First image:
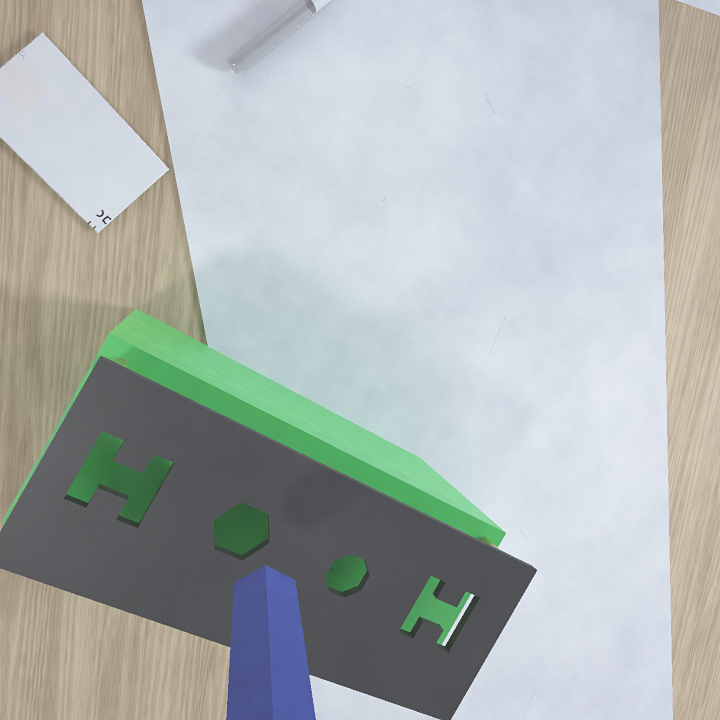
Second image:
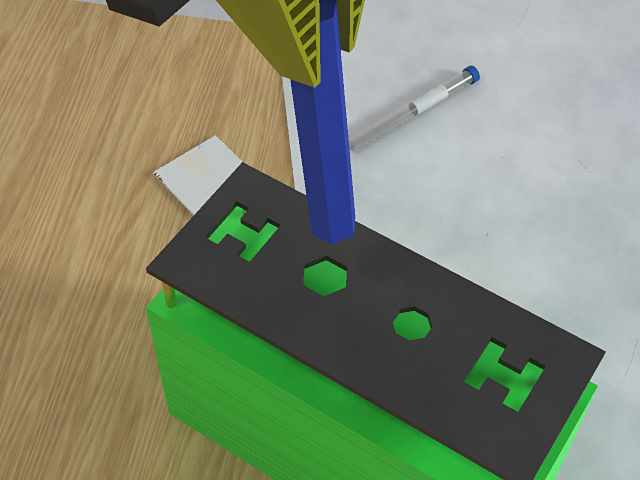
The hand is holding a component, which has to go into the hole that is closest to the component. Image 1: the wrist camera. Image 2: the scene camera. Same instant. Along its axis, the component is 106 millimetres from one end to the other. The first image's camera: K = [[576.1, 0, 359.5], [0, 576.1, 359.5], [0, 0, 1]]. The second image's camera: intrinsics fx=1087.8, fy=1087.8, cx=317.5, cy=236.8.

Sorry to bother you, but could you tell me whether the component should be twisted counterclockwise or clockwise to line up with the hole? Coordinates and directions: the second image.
Counterclockwise
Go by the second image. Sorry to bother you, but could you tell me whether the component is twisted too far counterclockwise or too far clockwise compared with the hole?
Clockwise
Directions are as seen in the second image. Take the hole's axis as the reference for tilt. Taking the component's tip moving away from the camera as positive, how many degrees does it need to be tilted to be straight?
3°
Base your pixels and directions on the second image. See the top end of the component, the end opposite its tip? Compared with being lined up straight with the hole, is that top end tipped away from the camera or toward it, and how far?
Away from the camera, 3 degrees.
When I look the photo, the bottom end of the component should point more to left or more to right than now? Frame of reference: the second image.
left
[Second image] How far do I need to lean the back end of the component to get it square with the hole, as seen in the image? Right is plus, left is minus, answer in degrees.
5°
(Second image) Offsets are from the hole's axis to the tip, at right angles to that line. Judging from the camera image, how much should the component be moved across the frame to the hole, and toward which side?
2.8 mm toward the left
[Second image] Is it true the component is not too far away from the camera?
Yes
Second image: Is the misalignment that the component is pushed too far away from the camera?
No
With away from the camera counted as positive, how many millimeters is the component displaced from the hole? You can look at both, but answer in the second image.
-1.7 mm
